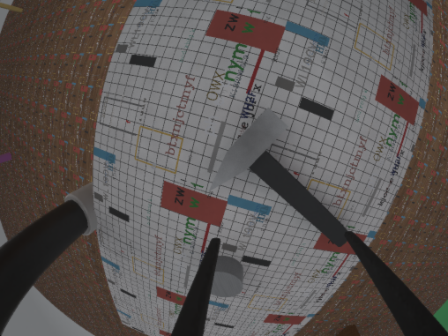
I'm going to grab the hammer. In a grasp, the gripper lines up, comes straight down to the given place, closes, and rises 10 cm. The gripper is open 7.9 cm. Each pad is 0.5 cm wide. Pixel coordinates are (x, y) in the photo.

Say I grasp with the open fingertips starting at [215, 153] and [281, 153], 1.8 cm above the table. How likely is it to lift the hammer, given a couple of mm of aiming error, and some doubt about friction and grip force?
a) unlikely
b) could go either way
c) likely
b
